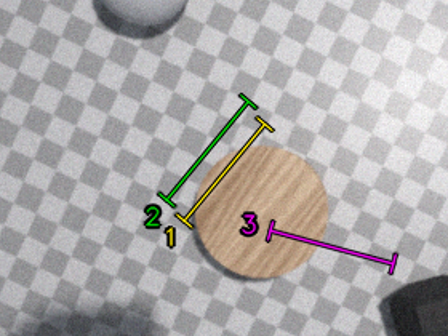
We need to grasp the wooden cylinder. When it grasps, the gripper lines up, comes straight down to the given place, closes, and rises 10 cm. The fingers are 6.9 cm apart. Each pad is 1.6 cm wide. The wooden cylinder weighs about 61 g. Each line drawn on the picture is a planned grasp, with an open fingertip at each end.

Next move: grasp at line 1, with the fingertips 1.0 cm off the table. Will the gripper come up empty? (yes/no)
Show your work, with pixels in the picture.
Open fingertips: [184, 220] and [264, 124]
Way in: clear.
The fingers overlap it by 1.7 cm from their tips.
They meet a corner or a slope.
That's too steep for friction to hold.
Answer: yes
